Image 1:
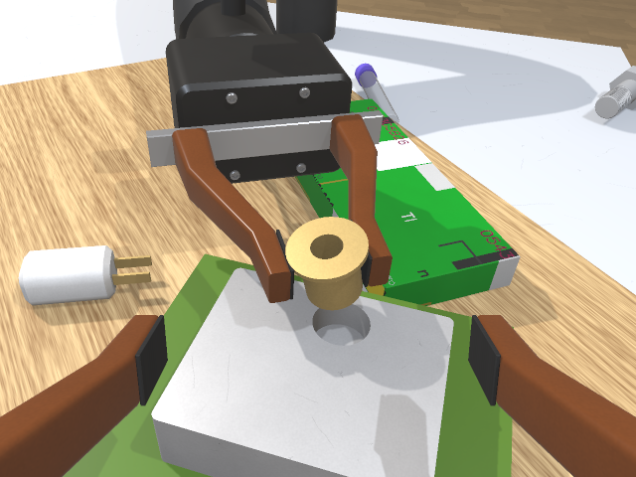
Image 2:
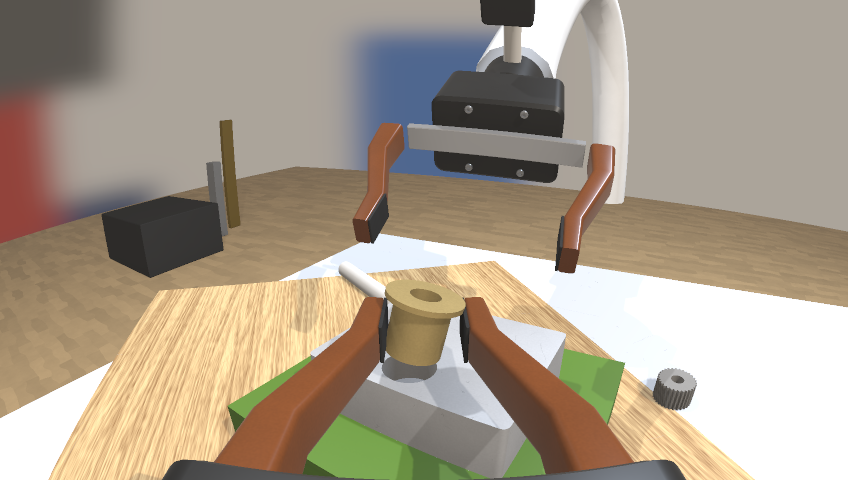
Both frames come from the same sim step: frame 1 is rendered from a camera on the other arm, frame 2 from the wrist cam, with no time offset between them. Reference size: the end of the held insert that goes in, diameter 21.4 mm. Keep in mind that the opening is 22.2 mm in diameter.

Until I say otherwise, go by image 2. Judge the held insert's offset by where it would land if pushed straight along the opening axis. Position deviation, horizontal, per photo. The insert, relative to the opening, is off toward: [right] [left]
Right

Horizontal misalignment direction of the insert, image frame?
right

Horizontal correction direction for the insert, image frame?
left

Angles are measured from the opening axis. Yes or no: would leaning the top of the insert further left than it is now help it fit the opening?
yes

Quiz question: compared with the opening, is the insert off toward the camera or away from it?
Toward it

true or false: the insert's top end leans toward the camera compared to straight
false

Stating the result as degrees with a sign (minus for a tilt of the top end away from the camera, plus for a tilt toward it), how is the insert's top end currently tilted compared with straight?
-3°
